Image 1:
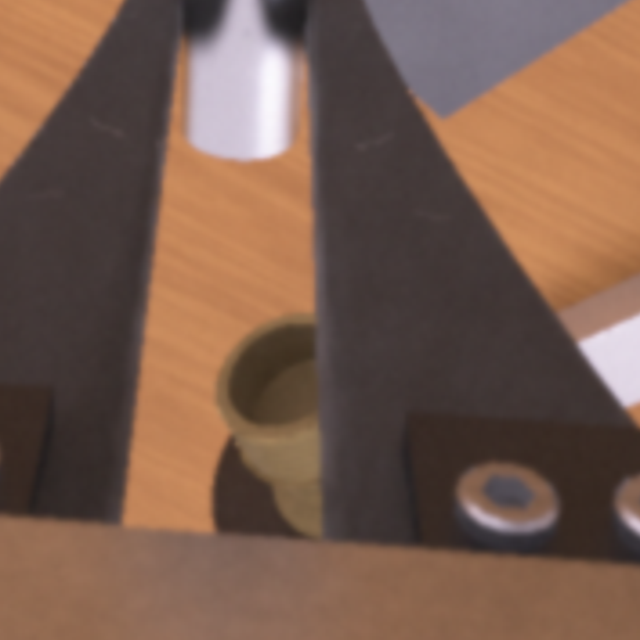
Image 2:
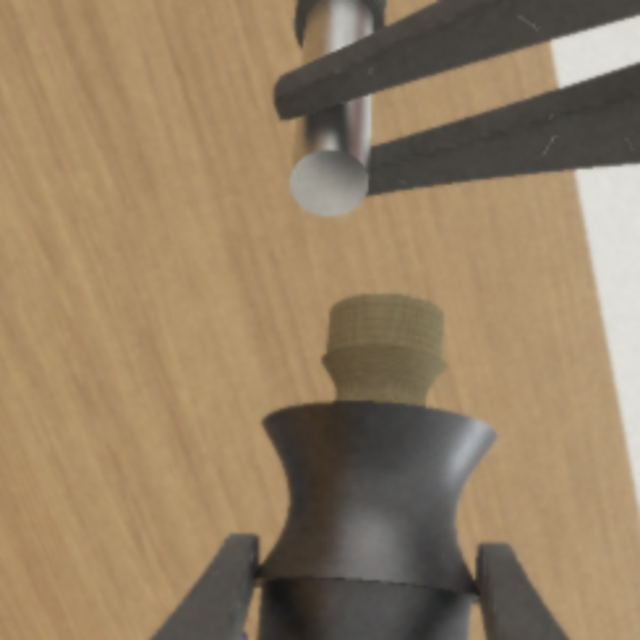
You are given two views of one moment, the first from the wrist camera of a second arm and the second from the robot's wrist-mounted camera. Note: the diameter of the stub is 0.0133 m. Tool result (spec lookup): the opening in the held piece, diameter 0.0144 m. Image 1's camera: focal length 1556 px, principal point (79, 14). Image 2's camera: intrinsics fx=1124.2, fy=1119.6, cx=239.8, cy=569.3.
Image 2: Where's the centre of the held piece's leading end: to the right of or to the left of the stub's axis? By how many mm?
10.2 mm right
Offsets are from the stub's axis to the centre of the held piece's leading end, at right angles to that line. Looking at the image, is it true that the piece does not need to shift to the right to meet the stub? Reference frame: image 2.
Yes
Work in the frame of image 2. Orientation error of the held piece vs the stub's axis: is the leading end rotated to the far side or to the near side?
Near side
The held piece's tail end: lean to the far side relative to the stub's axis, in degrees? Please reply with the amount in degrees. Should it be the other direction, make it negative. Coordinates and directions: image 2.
28
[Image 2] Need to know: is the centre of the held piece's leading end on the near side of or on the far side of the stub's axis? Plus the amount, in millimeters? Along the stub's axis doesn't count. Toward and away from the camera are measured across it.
3.5 mm to the far side
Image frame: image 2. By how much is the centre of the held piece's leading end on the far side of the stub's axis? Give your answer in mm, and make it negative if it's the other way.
3.5
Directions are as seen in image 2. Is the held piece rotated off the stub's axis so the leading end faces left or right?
Right
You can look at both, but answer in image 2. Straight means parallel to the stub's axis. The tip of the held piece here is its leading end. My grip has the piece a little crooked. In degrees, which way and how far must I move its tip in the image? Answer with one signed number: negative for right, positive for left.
2°
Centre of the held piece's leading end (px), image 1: (284, 373)
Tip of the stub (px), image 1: (239, 126)
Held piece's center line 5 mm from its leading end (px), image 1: (301, 398)
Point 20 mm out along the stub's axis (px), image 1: (233, 270)
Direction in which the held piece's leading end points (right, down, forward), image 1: [-0.46, -0.72, -0.52]
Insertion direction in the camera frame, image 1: [-0.01, -0.88, -0.47]
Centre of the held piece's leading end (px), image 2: (387, 313)
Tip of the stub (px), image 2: (329, 183)
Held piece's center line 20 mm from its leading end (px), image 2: (377, 437)
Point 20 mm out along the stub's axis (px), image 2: (324, 262)
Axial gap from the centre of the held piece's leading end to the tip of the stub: 27.6 mm
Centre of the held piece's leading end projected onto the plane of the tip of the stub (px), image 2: (389, 201)
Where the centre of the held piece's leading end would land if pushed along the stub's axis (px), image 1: (297, 172)
